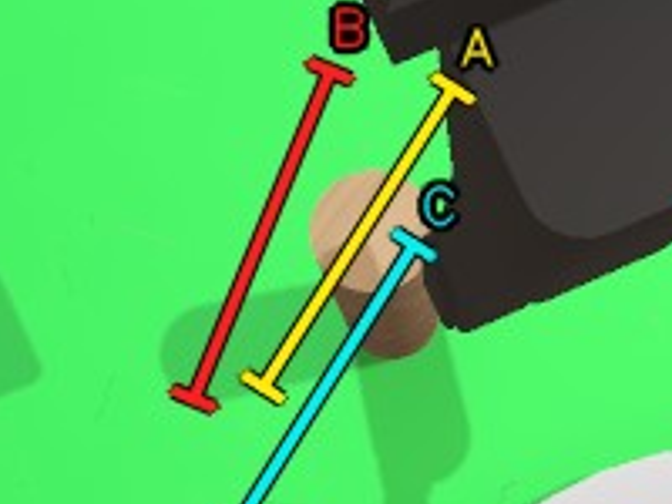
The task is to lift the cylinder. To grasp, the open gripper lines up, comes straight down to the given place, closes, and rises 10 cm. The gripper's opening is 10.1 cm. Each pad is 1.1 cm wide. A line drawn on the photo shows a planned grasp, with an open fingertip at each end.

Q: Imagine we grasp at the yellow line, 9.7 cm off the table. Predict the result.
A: It's held firmly, and lifts cleanly.
